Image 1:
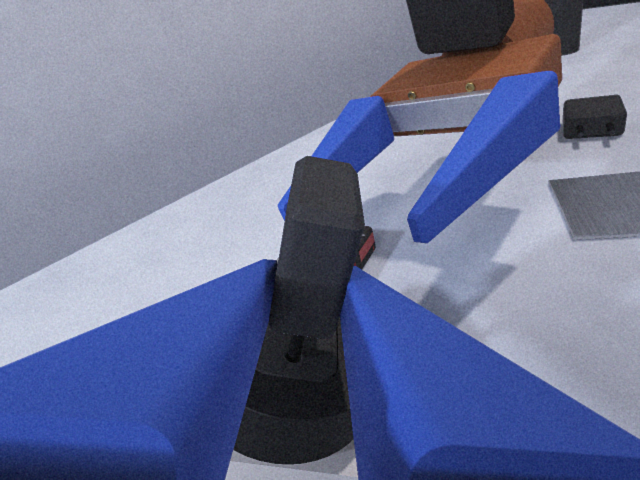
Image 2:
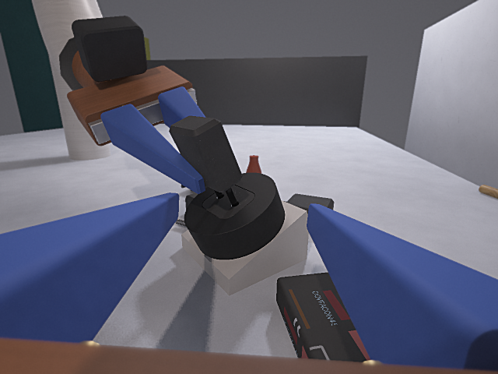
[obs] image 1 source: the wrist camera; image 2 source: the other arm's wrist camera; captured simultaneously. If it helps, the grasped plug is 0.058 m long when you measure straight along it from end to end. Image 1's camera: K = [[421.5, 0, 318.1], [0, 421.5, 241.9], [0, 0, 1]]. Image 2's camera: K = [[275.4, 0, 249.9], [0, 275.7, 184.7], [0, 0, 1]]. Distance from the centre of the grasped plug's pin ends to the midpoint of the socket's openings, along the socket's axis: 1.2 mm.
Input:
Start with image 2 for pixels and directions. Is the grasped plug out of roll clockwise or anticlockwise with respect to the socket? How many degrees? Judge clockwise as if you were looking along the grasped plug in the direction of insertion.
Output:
0°

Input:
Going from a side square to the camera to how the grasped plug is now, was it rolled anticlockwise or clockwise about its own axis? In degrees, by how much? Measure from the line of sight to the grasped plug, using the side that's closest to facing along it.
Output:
Anticlockwise, 21°

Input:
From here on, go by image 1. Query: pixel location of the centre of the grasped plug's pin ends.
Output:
[296, 333]

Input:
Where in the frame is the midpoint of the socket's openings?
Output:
[295, 335]

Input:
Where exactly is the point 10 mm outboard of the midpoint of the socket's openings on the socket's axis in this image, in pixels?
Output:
[300, 313]

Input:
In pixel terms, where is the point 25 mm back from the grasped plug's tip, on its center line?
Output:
[308, 276]

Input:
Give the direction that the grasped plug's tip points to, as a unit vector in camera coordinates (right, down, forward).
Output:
[-0.18, 0.83, 0.52]

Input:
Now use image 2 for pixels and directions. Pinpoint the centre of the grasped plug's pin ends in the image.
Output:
[226, 198]

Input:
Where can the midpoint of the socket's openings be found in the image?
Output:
[227, 200]

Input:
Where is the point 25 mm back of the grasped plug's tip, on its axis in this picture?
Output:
[212, 168]

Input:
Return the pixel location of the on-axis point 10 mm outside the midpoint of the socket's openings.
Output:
[222, 188]

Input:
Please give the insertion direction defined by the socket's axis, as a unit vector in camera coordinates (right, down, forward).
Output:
[0.32, 0.81, 0.50]

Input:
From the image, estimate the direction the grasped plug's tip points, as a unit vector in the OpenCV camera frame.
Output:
[0.32, 0.81, 0.50]

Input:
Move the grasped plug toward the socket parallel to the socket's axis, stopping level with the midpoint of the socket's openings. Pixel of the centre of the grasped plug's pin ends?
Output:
[227, 200]

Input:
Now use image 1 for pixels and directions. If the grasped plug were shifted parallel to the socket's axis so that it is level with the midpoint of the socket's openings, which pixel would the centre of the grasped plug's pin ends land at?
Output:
[295, 335]
